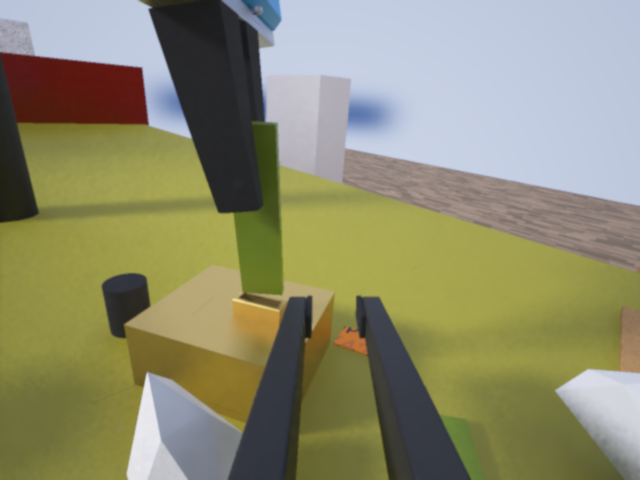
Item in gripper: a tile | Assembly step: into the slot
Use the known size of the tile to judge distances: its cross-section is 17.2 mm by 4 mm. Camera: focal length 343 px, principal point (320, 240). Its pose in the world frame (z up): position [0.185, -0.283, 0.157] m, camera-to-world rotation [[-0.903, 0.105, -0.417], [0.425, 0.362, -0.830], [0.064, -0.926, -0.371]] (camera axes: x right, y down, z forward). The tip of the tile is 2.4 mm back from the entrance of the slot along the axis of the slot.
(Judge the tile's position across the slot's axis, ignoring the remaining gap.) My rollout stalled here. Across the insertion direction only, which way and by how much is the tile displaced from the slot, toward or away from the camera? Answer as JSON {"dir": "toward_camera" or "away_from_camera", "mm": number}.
{"dir": "away_from_camera", "mm": 3}
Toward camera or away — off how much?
3 mm away from the camera.
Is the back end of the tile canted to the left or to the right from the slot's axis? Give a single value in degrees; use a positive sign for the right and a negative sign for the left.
-4
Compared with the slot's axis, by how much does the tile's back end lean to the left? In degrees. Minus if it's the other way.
+4
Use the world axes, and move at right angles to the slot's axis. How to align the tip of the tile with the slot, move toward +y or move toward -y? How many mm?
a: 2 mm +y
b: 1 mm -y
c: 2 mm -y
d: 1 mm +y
a
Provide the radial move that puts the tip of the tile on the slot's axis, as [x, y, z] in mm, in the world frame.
[2.1, 2.4, 0.0]
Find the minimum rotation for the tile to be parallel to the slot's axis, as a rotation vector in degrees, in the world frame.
[7, -6, 0]
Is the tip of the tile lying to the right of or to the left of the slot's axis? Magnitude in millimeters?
right, 1 mm
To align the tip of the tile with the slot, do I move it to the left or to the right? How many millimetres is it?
left, 1 mm
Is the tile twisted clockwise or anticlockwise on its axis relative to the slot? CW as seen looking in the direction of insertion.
anticlockwise
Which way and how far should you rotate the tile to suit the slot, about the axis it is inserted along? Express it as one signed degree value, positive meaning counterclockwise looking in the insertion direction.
-14°
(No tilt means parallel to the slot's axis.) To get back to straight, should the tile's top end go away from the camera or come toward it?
Away
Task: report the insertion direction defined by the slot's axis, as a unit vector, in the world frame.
[0.00, 0.00, -1.00]
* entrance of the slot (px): (260, 299)
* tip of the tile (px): (263, 291)
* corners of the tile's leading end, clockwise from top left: (244, 287), (283, 289), (282, 295), (242, 293)
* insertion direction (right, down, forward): [-0.06, 0.93, 0.37]
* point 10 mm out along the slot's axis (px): (260, 278)
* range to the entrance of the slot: 15.0 cm
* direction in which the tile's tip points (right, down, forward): [-0.02, 0.86, 0.50]
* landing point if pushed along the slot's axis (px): (263, 296)
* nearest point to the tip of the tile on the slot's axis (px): (260, 294)
